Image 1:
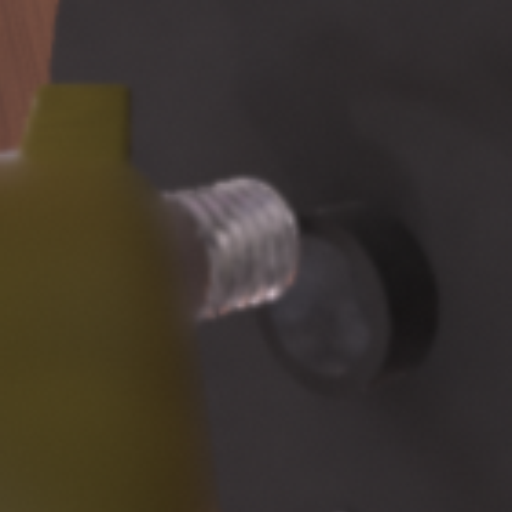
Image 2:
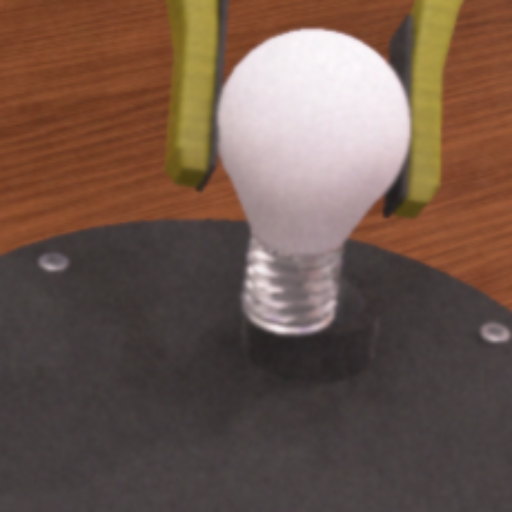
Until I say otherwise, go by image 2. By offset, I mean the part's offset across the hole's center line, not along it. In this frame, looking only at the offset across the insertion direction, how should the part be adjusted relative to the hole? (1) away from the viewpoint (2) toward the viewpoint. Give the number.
1
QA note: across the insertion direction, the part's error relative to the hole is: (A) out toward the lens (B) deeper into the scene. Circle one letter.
A
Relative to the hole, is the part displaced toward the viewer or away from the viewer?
Toward the viewer
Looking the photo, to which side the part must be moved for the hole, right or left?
Right
